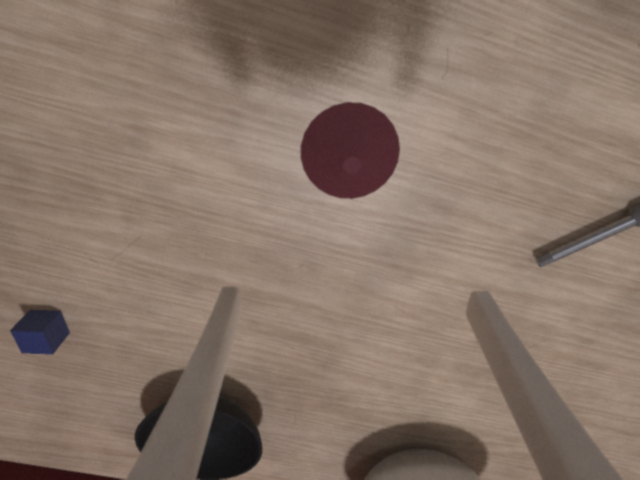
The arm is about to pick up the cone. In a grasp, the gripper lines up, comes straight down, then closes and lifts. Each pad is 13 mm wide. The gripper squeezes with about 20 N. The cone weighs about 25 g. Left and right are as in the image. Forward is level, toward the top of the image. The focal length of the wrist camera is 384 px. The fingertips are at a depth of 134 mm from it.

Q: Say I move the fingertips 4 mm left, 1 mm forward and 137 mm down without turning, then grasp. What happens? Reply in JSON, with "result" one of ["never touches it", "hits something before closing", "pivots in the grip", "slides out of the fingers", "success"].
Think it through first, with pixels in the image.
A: Open fingertips: (272, 161) and (394, 163)
Their height above the table: 1 mm
Way in: a finger hits the cone at (395, 158).
Answer: {"result": "hits something before closing"}
